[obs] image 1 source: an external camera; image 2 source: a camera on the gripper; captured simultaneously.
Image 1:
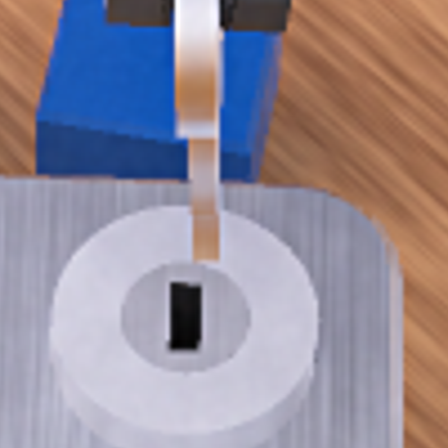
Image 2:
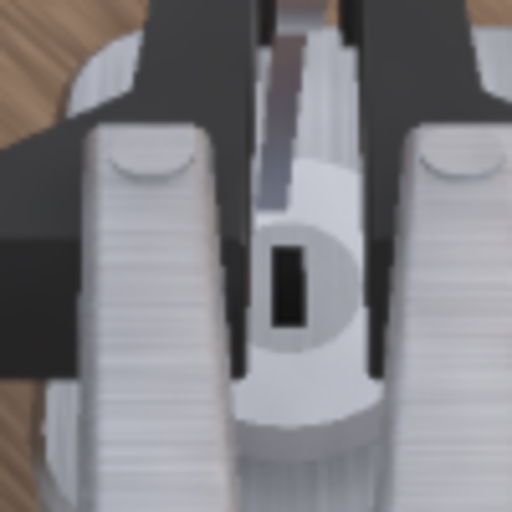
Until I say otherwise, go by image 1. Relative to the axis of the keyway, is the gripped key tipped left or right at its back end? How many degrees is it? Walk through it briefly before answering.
Bottom at (206, 250)
30 mm back along its center line: (202, 84)
If it were straight, that would be at (218, 82)
The difference has a component of 16.2 px left
At about 10.46 px/mm, that's 16.2 / 10.46 = 1.5 mm
Its back end leans asin(1.5 / 30) = 3° that way, so its bottom points right
Answer: Left, 3°
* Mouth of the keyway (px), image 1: (185, 317)
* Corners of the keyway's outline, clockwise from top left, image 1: (170, 283), (201, 284), (200, 352), (168, 350)
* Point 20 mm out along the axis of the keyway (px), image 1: (191, 214)
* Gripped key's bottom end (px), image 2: (270, 194)
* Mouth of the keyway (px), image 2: (288, 286)
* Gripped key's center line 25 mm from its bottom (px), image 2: (287, 19)
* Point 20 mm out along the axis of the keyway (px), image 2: (290, 163)
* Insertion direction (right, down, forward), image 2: [-0.02, 0.70, 0.71]
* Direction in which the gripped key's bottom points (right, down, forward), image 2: [-0.07, 0.70, 0.71]
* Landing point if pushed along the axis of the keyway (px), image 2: (269, 280)
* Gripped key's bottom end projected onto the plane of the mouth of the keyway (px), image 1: (201, 322)

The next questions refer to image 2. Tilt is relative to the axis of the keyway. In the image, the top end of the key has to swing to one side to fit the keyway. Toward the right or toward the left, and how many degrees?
Toward the left, 3°

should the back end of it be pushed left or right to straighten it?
left
